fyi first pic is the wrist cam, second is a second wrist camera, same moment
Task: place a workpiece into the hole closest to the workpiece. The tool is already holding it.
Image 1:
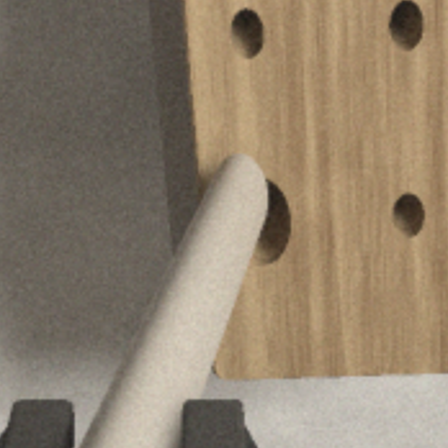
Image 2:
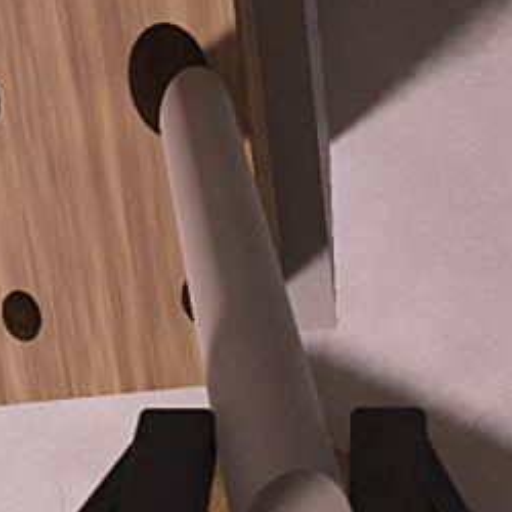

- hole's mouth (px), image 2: [170, 82]
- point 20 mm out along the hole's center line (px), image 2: [154, 153]
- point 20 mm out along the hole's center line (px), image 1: [260, 285]
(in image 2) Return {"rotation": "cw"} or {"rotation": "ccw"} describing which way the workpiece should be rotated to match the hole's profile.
{"rotation": "ccw"}
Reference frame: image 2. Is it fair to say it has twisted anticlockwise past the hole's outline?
No
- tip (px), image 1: [239, 197]
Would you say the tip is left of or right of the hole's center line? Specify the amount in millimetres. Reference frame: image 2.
4.8 mm right
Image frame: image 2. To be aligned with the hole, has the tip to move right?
no
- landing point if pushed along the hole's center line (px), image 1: [239, 194]
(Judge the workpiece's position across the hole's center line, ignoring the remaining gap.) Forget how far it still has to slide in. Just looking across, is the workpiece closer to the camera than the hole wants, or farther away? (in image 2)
farther away
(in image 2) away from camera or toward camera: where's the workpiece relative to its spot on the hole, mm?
away from camera, 4.8 mm
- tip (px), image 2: [196, 120]
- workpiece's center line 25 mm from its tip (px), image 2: [219, 218]
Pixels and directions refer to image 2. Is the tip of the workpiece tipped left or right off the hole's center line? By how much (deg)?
11 degrees left
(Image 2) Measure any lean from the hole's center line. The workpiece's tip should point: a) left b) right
b
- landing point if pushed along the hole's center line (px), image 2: [197, 116]
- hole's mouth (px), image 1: [259, 222]
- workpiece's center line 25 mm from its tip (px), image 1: [207, 271]
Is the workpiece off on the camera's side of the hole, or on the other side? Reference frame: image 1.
the camera's side
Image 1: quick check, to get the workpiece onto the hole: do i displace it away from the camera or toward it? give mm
away from the camera, 5.7 mm
